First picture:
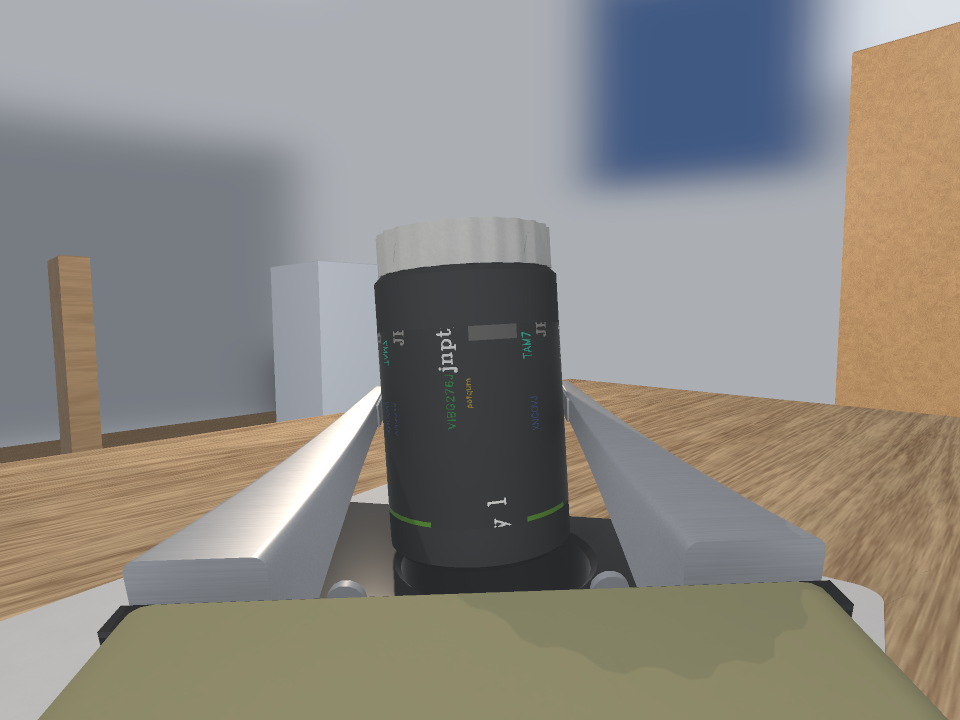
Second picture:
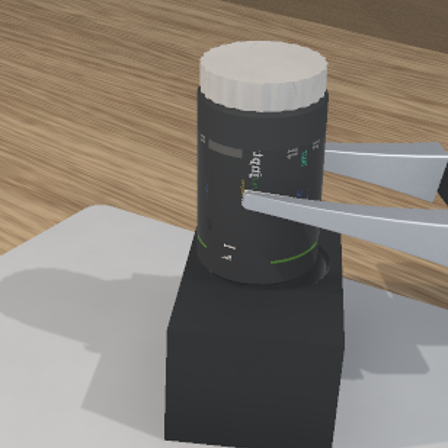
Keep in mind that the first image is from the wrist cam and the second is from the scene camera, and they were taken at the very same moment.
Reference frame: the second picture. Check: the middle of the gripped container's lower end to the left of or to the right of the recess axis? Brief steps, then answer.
Bottom at (257, 254), recess at (265, 257)
Gap along the axis ≈ 3.7 mm
Pushed straight in, it lands at (256, 261)
Its miss has a component of 8.8 px to the left
Scale that way ≈ 2.11 px/mm
Offset = 8.8 / 2.11 = 4.2 mm
=> left
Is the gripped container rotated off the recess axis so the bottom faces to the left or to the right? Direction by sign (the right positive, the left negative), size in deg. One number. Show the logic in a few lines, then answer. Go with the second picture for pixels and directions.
Bottom at (257, 254)
50 mm back along its center line: (260, 158)
If it were straight, that would be at (264, 155)
The difference has a component of 3.7 px to the left
At about 2.25 px/mm, that's 3.7 / 2.25 = 1.6 mm
Its back end leans asin(1.6 / 50) = 2° that way, so its bottom points to the right
=> 2
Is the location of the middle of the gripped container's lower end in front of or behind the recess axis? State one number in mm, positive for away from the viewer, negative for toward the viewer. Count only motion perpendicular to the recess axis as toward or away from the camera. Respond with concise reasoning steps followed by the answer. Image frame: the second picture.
The second picture: bottom at (257, 254), recess at (265, 257)
The first picture: bottom at (481, 536), recess at (495, 554)
Let g be the gap along the axis, d the offset away from the second picture's camera, and s the offset to the right in the second picture
s ≈ -4.2 mm
In the second picture it looks 0.8 mm out along the axis: 0.88 g + 0.47 d = 0.8
In the first picture it looks -4.5 mm across the axis (right is positive): 0.99 d - 0.14 s = -4.5
Solving: g = 3.7 mm, d = -5.1 mm
=> -5.1
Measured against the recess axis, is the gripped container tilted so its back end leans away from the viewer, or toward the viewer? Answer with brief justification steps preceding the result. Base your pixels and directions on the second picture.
Bottom at (257, 254)
50 mm back along its center line: (260, 158)
If it were straight, that would be at (264, 155)
The difference has a component of 2.5 px toward the viewer
At about 0.84 px/mm, that's 2.5 / 0.84 = 3.0 mm
Its back end leans asin(3.0 / 50) = 3° that way, so its bottom points away from the viewer
=> toward
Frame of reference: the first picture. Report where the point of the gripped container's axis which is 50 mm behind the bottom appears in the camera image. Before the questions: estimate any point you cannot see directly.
(471, 380)
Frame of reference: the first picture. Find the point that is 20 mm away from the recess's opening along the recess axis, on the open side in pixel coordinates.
(495, 491)
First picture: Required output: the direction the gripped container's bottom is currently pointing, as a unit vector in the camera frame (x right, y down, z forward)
[0.06, 1.00, 0.04]
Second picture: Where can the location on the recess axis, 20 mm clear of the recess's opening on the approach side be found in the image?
(268, 219)
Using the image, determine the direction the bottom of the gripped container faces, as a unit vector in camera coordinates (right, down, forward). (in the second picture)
[-0.01, 0.87, 0.49]
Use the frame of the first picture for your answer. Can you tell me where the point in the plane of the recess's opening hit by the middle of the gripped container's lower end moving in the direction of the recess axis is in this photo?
(481, 547)
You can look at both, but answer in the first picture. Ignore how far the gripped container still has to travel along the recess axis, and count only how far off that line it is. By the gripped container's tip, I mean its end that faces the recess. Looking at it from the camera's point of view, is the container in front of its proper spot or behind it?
behind
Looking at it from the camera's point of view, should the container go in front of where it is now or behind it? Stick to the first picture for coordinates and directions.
front
